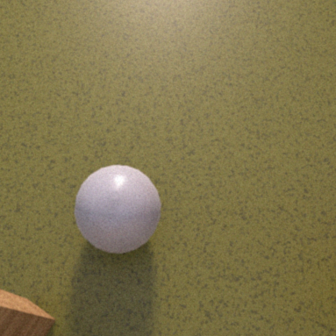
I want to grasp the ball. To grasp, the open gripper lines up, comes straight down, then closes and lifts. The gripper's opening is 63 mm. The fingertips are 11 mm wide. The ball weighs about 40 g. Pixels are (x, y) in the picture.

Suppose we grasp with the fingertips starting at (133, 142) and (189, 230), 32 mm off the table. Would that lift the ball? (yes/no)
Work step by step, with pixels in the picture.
Way in: clear.
The fingers overlap it by 4 mm from their tips.
They meet a corner or a slope.
That's too steep for friction to hold.
Answer: no
